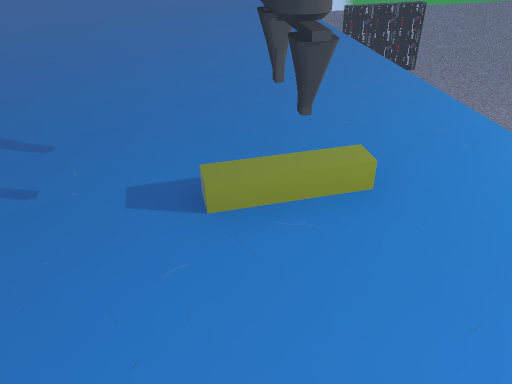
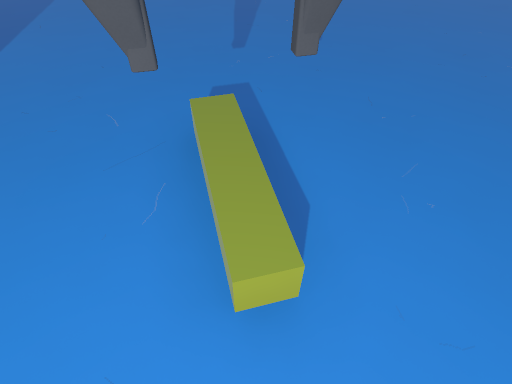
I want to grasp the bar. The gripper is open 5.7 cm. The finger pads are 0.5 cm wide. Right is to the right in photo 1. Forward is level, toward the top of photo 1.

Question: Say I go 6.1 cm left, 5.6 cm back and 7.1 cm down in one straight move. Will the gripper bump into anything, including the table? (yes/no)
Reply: yes
